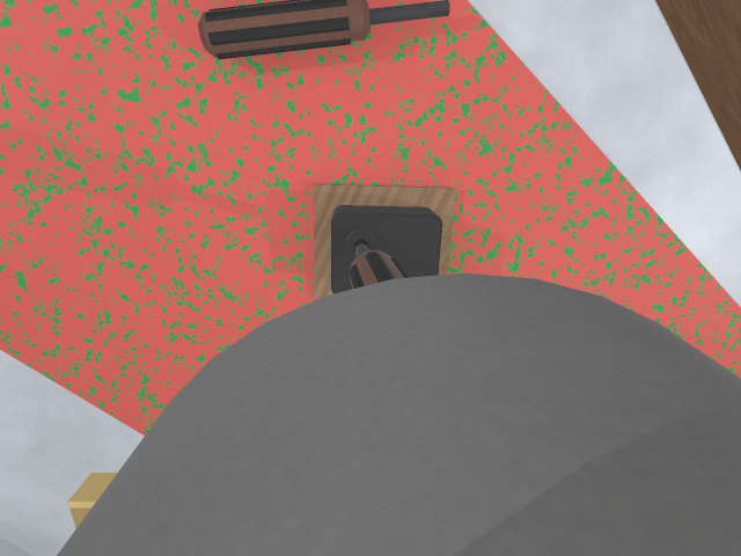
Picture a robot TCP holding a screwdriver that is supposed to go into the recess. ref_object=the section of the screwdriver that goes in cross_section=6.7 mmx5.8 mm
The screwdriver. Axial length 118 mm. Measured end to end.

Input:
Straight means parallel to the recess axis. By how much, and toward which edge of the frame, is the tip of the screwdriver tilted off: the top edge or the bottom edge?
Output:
2° toward the bottom edge

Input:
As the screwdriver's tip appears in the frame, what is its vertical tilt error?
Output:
Tip tilted down

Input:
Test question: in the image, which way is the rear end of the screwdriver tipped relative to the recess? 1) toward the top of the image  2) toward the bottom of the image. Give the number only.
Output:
1

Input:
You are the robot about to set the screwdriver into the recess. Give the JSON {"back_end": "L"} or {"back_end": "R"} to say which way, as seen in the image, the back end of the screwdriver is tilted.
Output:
{"back_end": "R"}
